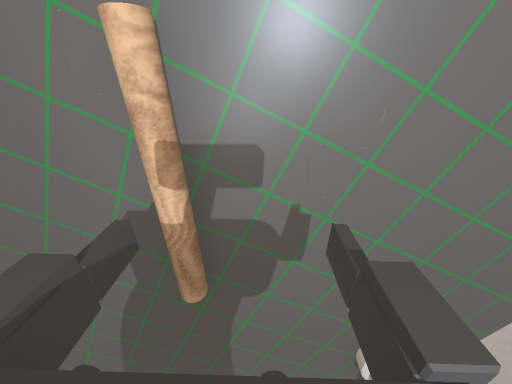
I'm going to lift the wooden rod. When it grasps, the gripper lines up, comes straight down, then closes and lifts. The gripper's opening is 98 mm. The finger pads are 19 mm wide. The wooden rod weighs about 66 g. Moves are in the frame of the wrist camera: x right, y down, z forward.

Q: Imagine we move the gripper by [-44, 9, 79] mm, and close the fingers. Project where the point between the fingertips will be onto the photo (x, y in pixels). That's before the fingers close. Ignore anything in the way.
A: [191, 227]

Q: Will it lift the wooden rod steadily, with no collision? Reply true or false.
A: true

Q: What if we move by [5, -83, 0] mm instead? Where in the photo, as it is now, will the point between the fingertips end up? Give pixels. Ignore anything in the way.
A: [240, 71]

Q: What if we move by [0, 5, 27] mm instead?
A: [236, 235]

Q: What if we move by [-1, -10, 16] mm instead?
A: [233, 212]

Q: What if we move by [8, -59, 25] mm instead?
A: [248, 132]
